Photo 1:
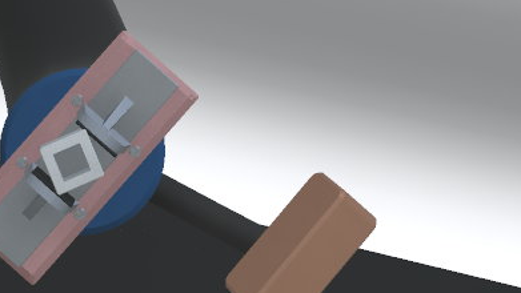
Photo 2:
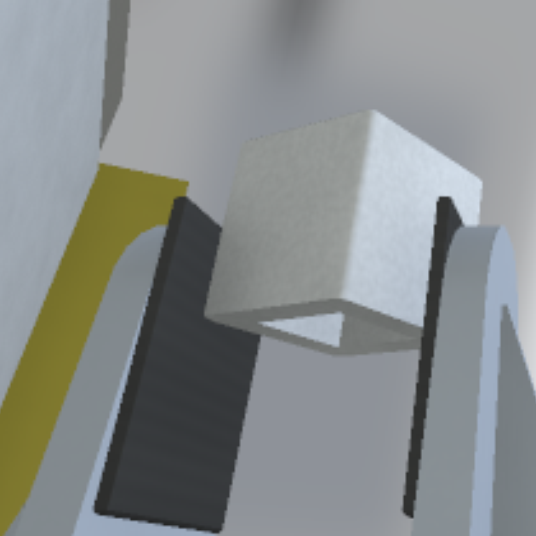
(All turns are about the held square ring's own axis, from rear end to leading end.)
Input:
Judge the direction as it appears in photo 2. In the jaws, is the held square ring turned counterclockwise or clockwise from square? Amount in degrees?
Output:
counterclockwise, 26°
